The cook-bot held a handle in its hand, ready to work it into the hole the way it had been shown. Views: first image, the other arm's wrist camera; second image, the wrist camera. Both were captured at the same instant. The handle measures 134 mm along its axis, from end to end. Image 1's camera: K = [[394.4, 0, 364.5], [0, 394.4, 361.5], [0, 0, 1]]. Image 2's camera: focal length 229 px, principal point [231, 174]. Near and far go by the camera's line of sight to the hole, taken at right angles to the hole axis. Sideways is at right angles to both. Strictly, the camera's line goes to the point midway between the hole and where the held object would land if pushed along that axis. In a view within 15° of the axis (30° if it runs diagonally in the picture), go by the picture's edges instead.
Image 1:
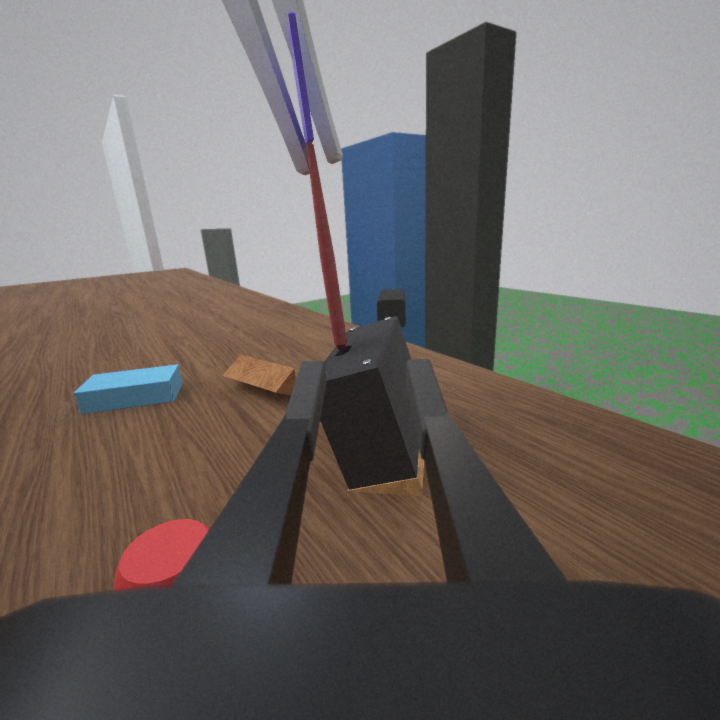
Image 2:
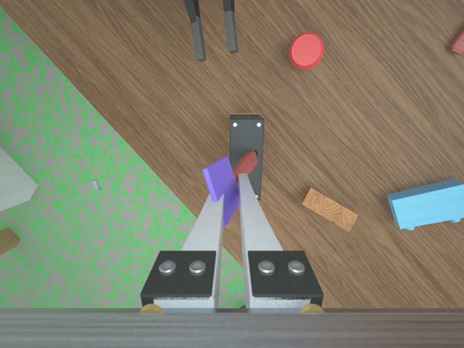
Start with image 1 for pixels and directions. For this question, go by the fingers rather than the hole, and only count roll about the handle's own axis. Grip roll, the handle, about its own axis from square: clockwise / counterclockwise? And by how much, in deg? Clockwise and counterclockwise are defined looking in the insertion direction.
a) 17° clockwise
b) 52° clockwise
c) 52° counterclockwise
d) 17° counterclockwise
d

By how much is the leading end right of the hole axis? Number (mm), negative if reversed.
-0.6

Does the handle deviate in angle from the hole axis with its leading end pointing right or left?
left

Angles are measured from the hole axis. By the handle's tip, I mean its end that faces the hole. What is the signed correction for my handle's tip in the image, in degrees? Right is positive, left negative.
11°

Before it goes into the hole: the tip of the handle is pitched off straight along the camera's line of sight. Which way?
Away from the lens

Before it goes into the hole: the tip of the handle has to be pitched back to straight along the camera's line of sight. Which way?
Toward the lens

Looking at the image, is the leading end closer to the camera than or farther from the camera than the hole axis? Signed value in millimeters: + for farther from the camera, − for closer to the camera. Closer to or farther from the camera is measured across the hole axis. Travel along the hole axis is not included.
-1.7

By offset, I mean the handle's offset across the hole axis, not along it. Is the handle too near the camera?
Yes

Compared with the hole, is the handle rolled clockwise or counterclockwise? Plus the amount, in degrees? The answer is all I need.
18° counterclockwise
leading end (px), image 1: [340, 346]
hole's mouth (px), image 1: [343, 350]
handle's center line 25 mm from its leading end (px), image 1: [333, 301]
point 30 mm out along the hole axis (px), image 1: [323, 297]
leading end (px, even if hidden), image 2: [254, 156]
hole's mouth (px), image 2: [253, 157]
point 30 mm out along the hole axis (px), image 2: [256, 166]
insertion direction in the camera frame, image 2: [0.00, -0.33, 0.94]
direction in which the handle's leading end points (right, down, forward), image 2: [0.23, -0.22, 0.95]
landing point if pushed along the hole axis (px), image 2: [253, 155]
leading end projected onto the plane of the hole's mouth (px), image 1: [342, 351]
